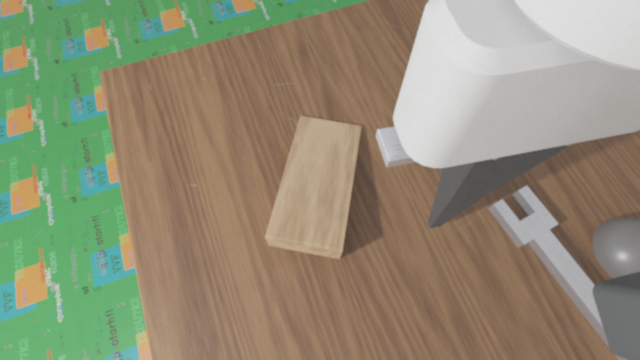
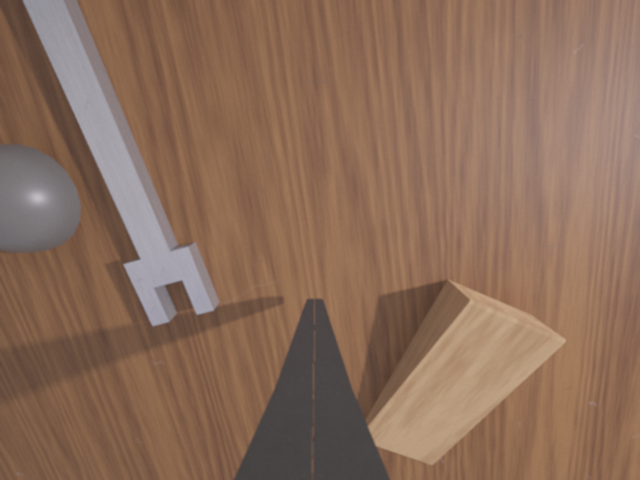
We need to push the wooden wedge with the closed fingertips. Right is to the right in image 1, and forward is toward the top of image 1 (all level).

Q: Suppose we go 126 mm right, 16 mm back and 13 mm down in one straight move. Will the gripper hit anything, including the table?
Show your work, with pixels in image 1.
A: Path of the gripper's tip: (433, 225) to (592, 251)
Height above the table: 13 mm to 0 mm
After 61 mm, a finger hits the wrench at (515, 232).
Answer: Yes
